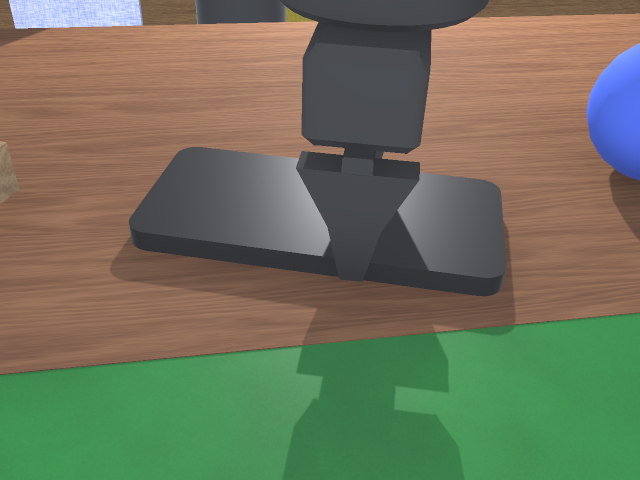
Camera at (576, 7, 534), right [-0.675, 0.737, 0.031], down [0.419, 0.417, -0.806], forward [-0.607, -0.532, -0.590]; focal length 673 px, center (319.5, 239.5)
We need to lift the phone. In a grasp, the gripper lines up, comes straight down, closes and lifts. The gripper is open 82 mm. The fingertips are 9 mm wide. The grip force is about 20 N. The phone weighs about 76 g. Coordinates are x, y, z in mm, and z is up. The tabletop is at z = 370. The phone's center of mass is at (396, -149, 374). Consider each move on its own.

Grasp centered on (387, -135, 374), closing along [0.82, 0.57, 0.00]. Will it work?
Yes

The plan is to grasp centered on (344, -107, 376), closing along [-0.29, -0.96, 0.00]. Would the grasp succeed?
No

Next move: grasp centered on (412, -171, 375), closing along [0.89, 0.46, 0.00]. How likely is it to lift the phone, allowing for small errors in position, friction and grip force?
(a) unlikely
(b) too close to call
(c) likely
c

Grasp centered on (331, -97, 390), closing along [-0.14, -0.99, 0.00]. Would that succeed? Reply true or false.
false

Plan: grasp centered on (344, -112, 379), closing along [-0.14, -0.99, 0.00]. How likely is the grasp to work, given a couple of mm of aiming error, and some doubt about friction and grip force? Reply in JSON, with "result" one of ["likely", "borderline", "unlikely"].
{"result": "unlikely"}

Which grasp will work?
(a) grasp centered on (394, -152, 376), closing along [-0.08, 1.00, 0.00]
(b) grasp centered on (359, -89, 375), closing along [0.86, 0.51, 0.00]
(b)

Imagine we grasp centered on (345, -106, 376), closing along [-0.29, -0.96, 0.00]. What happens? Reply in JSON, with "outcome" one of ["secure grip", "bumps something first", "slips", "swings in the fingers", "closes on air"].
{"outcome": "slips"}

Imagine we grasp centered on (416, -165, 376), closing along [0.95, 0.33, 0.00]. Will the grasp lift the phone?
No.

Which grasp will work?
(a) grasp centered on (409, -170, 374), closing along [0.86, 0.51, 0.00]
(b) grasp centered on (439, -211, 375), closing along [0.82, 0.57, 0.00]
(a)
